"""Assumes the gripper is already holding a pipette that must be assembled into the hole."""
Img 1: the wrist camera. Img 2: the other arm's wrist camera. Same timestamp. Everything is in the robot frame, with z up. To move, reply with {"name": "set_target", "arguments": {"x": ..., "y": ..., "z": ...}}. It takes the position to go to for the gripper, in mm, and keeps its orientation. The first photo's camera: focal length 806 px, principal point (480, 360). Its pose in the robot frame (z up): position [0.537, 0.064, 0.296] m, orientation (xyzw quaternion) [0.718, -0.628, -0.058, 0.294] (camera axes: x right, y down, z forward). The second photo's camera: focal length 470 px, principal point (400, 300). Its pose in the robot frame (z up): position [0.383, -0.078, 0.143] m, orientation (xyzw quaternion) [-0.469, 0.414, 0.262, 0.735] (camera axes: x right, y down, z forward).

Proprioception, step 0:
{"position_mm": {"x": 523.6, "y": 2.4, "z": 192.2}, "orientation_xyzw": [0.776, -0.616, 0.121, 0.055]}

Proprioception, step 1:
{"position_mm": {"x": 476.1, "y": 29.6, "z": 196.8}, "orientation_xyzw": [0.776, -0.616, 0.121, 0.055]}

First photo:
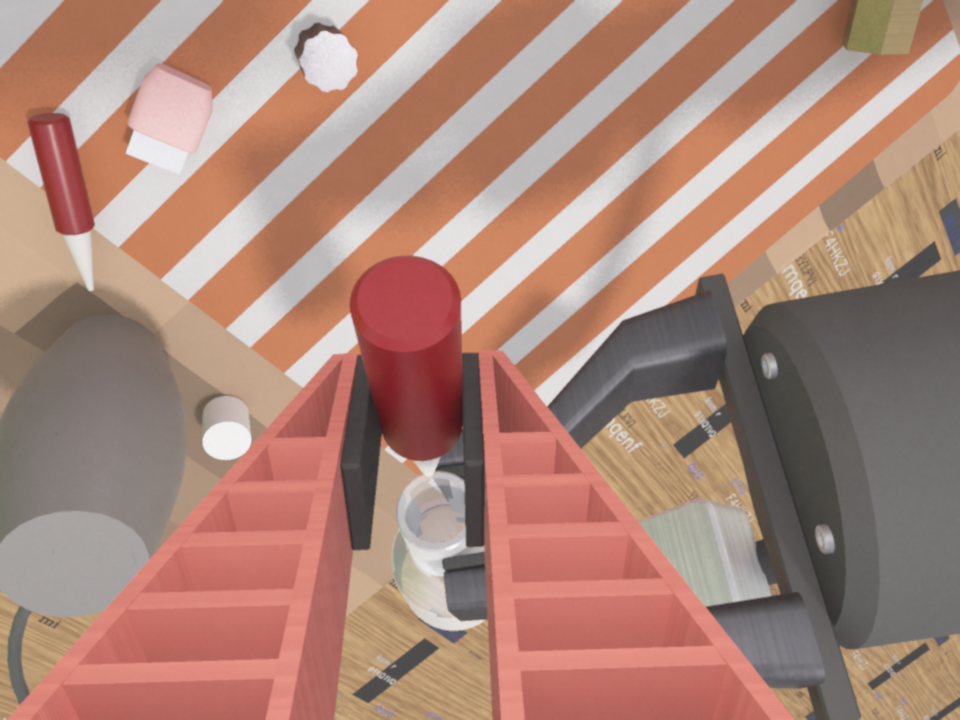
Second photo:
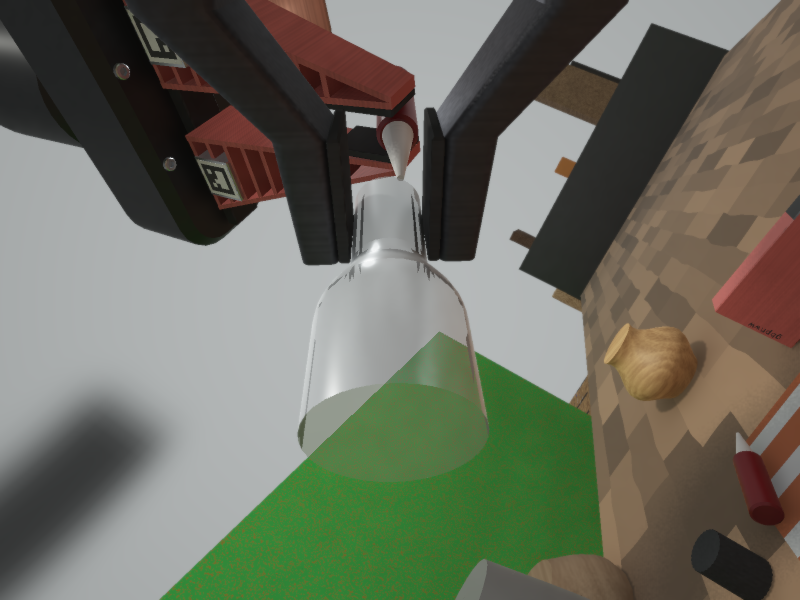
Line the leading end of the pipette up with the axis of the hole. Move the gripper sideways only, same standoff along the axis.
{"name": "set_target", "arguments": {"x": 474.2, "y": 29.5, "z": 199.8}}
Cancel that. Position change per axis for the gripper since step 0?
{"x": -47.5, "y": 27.2, "z": 4.6}
